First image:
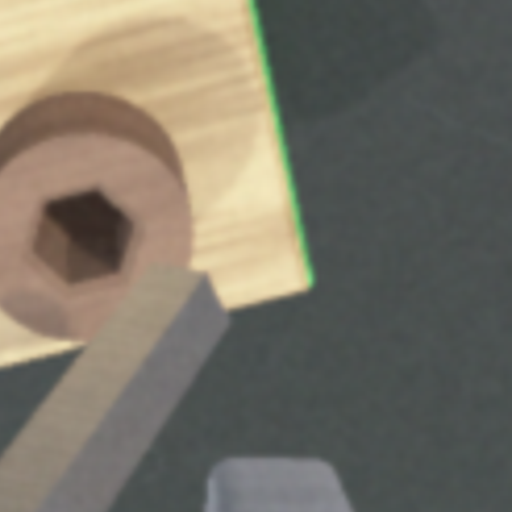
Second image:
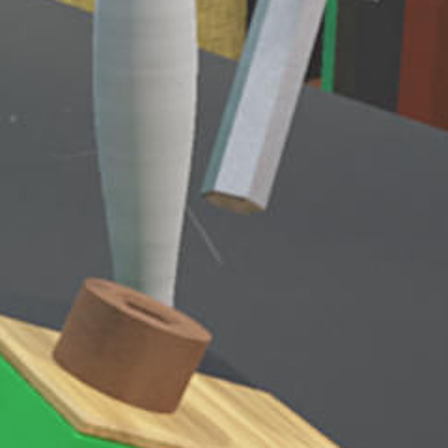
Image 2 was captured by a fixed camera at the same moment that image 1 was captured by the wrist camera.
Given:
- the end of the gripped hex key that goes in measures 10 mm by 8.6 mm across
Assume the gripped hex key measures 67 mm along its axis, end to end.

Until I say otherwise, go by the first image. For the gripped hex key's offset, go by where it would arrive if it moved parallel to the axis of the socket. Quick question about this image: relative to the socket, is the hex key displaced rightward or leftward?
It's displaced rightward.

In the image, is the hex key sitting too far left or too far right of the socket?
Right

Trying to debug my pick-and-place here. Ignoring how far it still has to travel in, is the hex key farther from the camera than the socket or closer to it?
Closer

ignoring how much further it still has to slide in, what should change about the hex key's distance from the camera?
make it farther

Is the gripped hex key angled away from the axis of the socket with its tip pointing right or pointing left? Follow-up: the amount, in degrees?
20° right

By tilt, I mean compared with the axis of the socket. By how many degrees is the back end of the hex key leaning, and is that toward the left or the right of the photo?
20°, toward the left.

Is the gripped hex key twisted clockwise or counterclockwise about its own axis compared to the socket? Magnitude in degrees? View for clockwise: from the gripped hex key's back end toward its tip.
16° clockwise

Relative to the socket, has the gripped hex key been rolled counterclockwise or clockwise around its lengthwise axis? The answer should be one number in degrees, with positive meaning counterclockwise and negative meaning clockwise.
-16
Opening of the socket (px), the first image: [83, 241]
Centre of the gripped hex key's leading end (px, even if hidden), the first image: [178, 309]
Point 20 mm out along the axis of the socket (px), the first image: [89, 326]
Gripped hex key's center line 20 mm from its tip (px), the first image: [107, 408]
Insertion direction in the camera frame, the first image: [0.02, -0.53, 0.85]
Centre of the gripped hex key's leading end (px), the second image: [231, 204]
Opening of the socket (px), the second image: [147, 308]
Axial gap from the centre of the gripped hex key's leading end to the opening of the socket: 21 mm
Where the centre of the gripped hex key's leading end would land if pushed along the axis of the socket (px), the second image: [173, 328]
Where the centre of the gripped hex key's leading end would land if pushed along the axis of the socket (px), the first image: [163, 221]

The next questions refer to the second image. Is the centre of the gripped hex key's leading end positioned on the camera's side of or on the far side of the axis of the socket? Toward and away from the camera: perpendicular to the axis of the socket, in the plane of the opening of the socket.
Camera's side

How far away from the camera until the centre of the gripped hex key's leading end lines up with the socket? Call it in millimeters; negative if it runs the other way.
+6

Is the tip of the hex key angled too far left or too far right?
Too far right
